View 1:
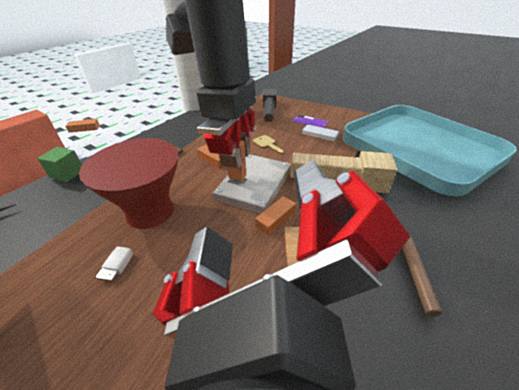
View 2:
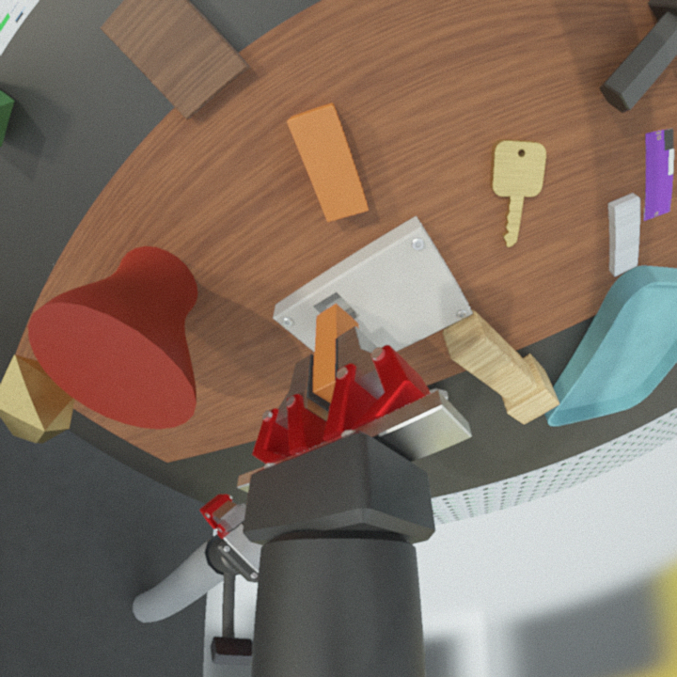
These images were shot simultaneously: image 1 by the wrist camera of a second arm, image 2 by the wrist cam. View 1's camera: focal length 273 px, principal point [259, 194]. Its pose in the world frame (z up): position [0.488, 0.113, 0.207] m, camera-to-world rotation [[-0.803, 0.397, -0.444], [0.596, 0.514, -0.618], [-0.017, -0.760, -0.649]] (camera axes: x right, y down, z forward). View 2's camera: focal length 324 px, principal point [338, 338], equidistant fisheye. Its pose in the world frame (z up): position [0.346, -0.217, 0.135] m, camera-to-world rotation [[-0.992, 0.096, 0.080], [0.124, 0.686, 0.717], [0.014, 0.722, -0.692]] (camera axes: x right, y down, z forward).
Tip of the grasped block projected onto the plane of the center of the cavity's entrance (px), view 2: [337, 311]
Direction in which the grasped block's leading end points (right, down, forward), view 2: [-0.01, -0.72, 0.69]
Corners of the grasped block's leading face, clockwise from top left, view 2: [316, 315], [336, 302], [358, 322], [339, 334]
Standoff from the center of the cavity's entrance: 5 mm
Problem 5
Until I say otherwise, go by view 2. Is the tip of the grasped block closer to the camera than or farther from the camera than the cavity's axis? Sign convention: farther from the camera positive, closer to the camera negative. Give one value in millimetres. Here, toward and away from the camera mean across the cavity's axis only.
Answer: 1
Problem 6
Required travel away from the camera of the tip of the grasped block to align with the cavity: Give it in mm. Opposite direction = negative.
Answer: -1
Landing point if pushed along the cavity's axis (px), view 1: [238, 180]
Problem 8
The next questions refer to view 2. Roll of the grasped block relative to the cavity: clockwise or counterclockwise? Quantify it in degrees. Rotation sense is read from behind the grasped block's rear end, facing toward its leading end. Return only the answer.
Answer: Counterclockwise, 3°
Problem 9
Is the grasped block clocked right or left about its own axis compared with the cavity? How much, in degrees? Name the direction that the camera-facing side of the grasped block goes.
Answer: Left, 3°
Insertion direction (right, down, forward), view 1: [0.02, 0.76, 0.65]
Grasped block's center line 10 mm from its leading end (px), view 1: [237, 169]
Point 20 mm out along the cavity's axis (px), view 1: [236, 166]
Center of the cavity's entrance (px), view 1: [237, 180]
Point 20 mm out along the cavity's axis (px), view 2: [337, 339]
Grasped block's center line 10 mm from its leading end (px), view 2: [337, 333]
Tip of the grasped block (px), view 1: [237, 176]
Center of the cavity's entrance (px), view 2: [336, 311]
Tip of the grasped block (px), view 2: [337, 319]
